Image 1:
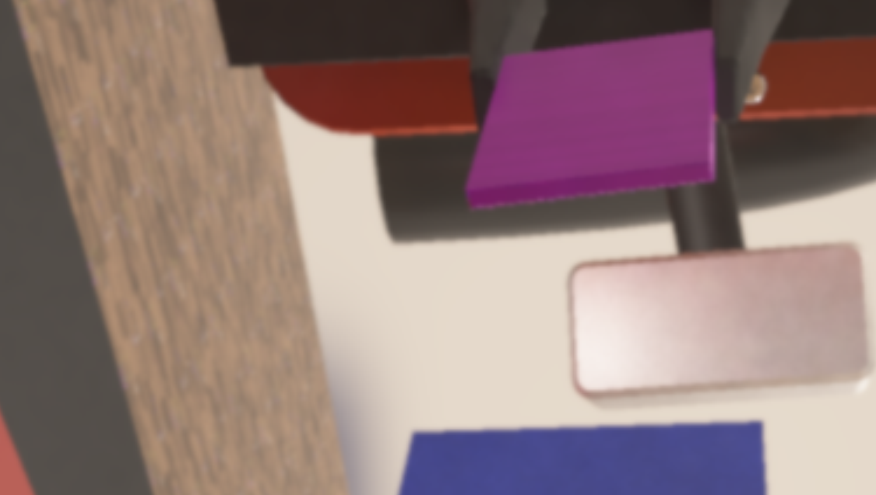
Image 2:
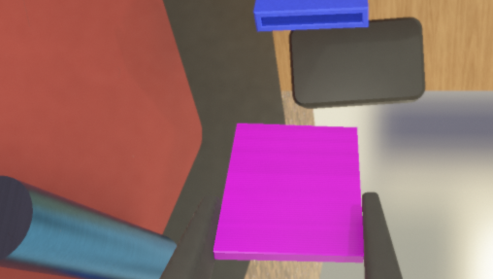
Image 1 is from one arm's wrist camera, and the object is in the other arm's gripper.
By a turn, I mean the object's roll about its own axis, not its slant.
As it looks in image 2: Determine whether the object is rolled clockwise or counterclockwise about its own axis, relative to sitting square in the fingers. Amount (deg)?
Clockwise, 5°
